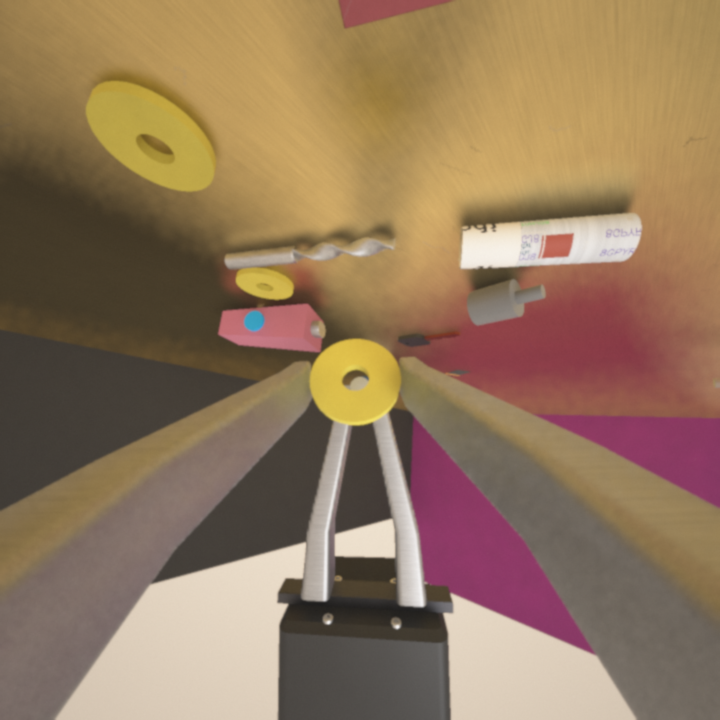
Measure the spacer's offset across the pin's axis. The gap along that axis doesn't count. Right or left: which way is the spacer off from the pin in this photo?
It's off to the right.
